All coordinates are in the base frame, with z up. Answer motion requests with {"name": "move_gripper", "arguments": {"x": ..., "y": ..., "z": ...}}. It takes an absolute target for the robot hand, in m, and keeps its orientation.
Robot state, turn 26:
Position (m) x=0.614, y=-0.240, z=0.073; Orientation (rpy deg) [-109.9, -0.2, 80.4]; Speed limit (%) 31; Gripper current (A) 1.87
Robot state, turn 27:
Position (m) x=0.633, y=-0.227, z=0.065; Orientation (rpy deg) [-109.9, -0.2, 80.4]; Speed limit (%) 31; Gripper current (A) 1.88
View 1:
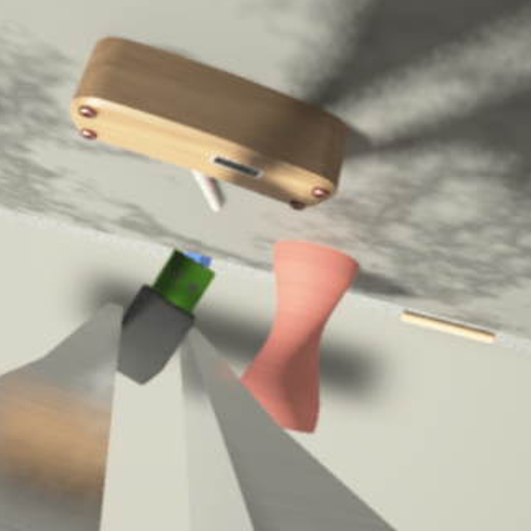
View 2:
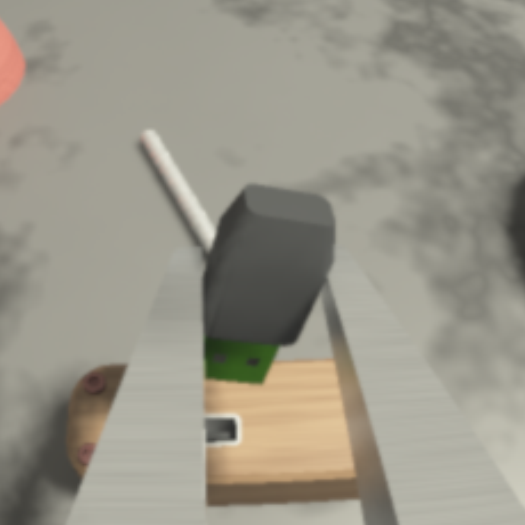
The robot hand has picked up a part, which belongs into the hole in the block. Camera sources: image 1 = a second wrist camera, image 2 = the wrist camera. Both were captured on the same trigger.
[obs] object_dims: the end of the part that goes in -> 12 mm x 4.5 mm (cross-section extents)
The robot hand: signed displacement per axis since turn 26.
x=0.019, y=0.013, z=-0.008
